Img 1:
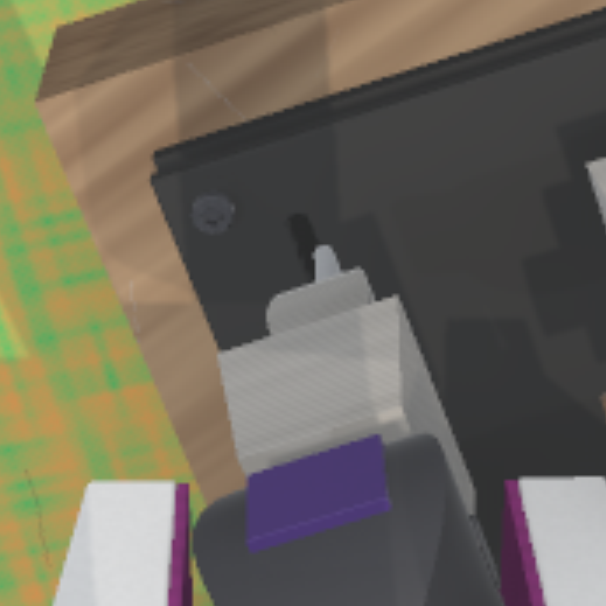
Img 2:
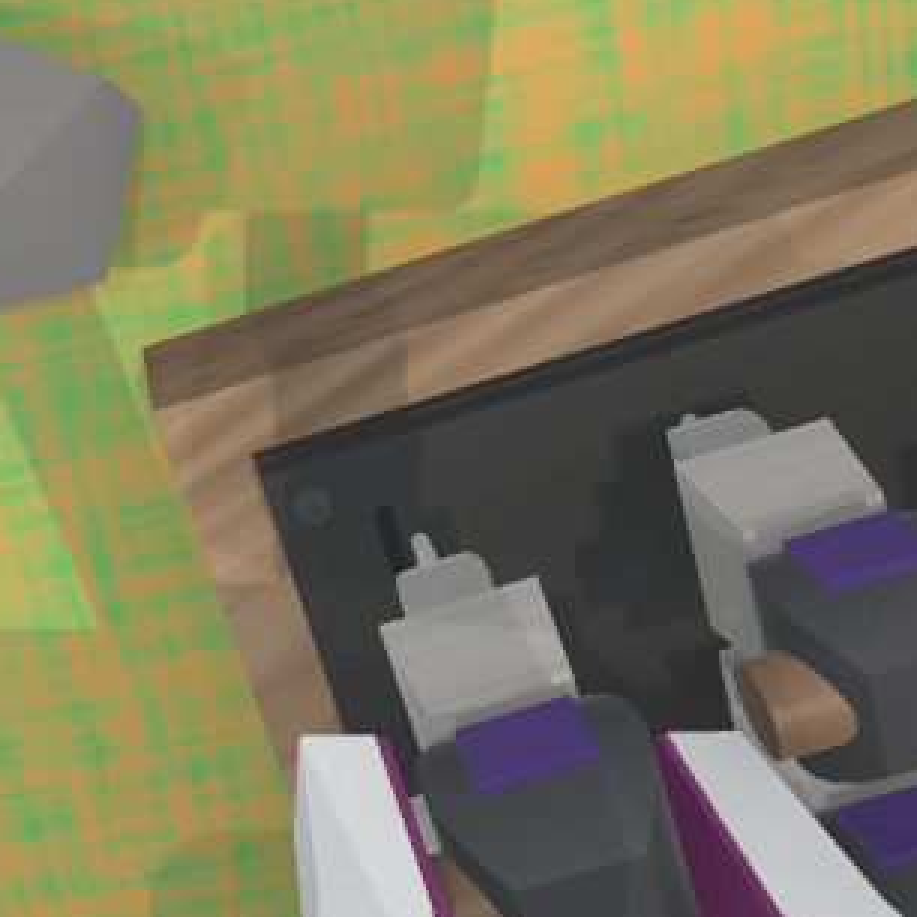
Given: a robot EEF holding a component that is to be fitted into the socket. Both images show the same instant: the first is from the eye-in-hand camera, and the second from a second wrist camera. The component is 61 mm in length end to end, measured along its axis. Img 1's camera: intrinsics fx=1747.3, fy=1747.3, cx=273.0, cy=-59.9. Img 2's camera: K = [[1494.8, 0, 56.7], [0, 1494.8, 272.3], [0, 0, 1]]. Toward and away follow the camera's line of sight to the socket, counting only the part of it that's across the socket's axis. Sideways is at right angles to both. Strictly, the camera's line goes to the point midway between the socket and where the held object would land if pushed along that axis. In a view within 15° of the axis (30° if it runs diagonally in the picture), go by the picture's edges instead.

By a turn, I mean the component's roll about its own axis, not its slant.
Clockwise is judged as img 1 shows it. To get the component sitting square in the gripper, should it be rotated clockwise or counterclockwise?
clockwise
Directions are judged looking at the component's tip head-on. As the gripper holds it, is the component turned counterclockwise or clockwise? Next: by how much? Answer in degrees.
clockwise, 20 deg
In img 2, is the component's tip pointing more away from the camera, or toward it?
away
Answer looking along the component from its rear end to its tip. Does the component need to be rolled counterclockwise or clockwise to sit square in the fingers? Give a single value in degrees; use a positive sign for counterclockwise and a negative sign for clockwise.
-20
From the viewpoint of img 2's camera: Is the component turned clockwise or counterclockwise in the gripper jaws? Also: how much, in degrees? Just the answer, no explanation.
counterclockwise, 20 deg
